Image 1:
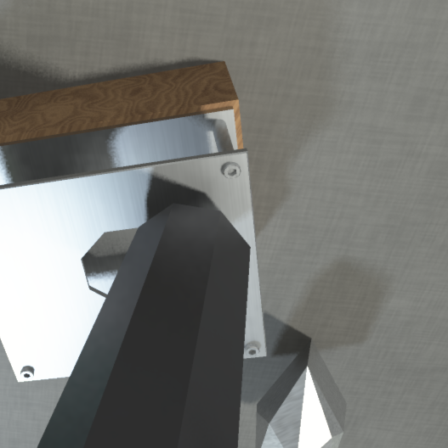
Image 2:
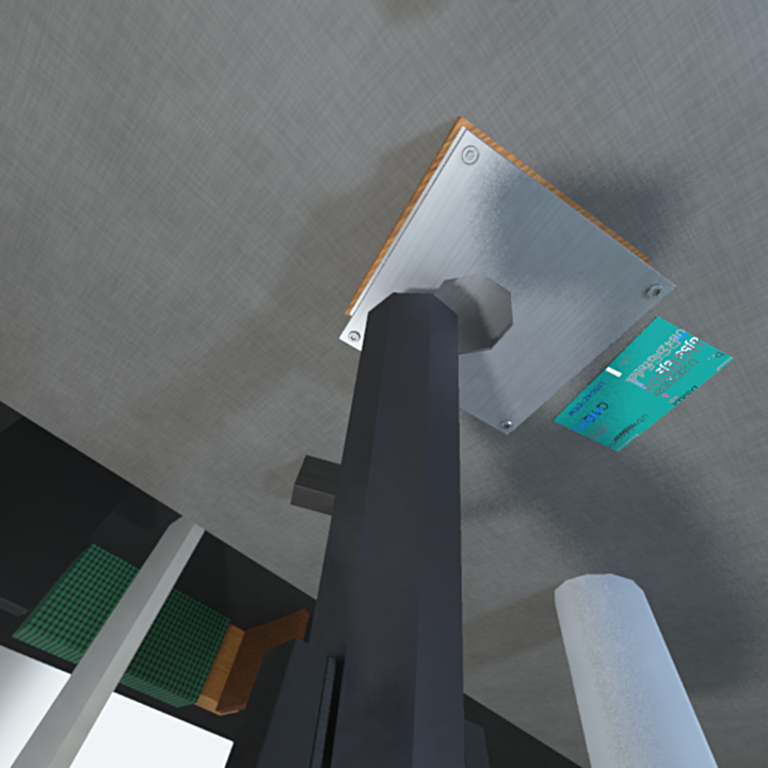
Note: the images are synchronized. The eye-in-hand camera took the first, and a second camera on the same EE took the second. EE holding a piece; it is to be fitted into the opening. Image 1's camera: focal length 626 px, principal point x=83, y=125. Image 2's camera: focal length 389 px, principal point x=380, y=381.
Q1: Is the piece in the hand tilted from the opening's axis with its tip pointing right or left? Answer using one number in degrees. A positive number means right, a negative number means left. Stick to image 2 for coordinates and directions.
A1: 1
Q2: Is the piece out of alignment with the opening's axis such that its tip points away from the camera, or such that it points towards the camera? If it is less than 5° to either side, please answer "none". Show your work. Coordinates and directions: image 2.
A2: If it were straight, the piece would be seen about 26° from end-on
It's seen about 46° from end-on
Its back end leans 46 - 26 = 20° away from the camera, so its tip points towards the camera
Answer: towards
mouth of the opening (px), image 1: x=134, y=268
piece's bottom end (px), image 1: x=190, y=257
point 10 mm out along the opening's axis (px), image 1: x=135, y=289
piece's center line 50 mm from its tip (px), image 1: x=166, y=354
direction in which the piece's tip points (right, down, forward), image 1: [0.28, -0.27, 0.92]
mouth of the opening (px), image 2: x=468, y=316
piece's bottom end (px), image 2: x=412, y=326
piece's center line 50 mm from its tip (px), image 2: x=403, y=436
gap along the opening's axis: 11.1 mm
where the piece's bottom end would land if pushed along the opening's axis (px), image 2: x=413, y=314
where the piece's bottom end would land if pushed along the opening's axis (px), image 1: x=187, y=234
